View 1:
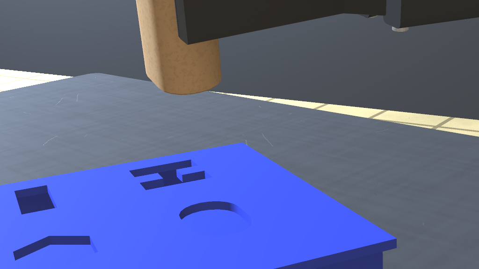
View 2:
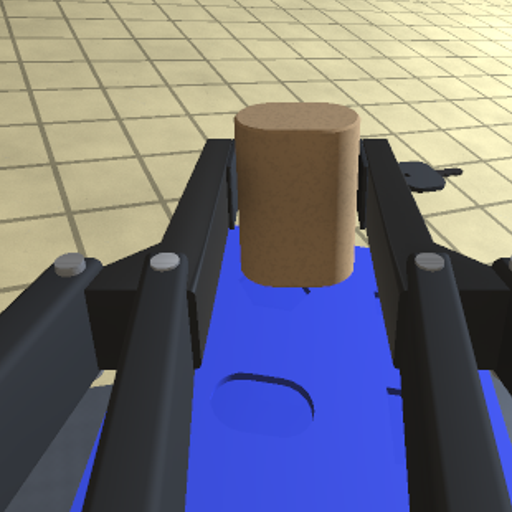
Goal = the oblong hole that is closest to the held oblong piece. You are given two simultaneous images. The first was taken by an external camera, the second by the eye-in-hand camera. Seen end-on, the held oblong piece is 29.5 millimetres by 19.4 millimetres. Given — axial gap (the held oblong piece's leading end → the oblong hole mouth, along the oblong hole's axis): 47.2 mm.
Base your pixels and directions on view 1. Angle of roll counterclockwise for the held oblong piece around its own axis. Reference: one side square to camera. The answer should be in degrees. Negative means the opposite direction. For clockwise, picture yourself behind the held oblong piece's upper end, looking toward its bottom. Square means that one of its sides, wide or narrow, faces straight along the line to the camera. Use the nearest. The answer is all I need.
18

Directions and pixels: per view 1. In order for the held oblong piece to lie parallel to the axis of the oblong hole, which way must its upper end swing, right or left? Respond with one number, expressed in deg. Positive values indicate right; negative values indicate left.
1

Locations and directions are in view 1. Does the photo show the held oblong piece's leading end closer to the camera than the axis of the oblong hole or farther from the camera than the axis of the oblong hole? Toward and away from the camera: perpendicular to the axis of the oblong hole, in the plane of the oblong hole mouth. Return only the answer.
Closer

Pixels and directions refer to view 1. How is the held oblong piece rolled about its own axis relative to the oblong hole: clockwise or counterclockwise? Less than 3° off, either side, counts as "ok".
ok

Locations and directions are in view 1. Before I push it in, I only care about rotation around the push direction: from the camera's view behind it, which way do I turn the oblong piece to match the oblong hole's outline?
Clockwise

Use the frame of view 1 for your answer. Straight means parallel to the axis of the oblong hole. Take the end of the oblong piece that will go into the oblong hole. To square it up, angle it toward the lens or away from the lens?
Toward the lens

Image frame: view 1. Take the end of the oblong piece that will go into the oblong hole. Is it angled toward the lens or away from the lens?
Away from the lens

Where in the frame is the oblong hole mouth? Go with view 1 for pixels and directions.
(215, 217)

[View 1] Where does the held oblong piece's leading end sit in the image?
(183, 76)

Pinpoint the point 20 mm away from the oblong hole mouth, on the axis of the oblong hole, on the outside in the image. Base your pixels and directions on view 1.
(210, 159)

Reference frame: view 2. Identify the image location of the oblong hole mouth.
(263, 403)

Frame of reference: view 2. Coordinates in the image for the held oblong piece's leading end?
(297, 266)

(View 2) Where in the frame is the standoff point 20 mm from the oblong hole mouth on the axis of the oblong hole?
(274, 355)

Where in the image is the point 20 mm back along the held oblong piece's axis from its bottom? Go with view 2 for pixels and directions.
(297, 199)

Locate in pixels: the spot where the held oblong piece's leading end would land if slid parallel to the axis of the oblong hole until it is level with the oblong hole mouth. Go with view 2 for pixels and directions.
(268, 386)

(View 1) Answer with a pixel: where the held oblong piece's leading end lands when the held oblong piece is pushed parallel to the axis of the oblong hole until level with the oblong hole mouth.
(195, 220)
